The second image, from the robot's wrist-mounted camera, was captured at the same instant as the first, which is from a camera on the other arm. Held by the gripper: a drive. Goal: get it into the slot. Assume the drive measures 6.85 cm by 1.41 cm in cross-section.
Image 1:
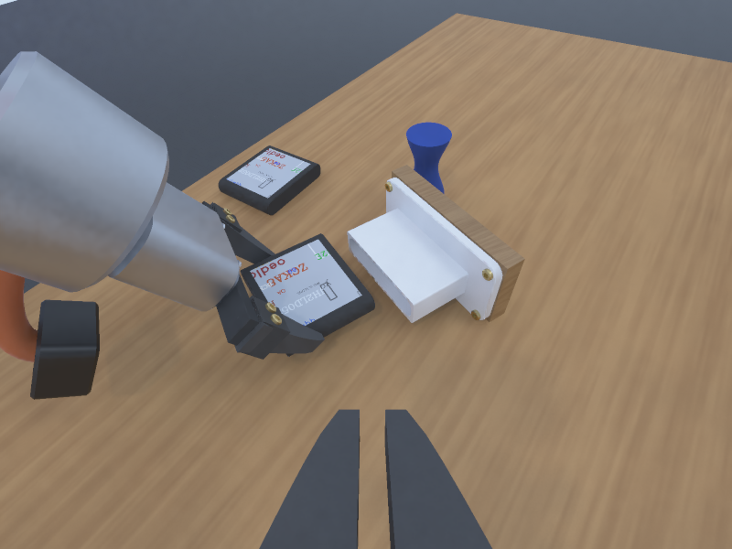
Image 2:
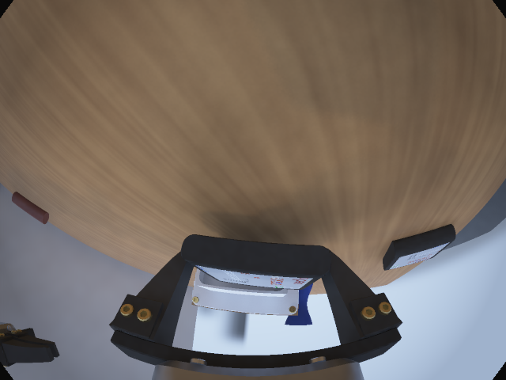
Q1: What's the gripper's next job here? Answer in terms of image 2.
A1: Roll the drive 3° counterclockwise, as seen from its rear end. Move the drive 16.0 mm left and 0.7 mm toward the top of the picture. Then push it straight in.
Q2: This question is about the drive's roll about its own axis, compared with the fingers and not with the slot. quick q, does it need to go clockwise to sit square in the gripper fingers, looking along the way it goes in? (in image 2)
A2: no
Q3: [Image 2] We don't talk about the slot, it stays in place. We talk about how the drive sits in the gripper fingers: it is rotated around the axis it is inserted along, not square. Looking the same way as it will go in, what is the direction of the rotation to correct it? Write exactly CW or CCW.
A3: CCW
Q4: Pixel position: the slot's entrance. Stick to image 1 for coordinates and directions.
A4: (377, 274)
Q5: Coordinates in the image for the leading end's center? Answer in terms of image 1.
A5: (346, 269)
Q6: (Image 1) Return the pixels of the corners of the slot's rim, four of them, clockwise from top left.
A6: (348, 234), (411, 304), (410, 319), (350, 250)
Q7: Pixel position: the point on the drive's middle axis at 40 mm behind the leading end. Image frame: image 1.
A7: (290, 297)
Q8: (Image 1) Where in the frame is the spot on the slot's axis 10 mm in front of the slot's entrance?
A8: (364, 281)
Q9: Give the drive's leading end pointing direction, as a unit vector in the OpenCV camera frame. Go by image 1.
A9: [0.84, -0.43, 0.32]
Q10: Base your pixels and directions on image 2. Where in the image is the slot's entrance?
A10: (240, 279)
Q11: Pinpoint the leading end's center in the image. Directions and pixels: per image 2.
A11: (260, 277)
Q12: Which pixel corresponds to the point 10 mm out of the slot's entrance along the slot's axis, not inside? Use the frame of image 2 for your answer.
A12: (238, 277)
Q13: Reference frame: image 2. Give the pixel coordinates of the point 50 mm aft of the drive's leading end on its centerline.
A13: (254, 260)
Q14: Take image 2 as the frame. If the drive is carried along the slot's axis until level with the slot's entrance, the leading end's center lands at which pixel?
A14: (261, 280)
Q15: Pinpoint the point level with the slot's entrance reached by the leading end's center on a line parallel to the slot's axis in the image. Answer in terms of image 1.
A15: (364, 260)
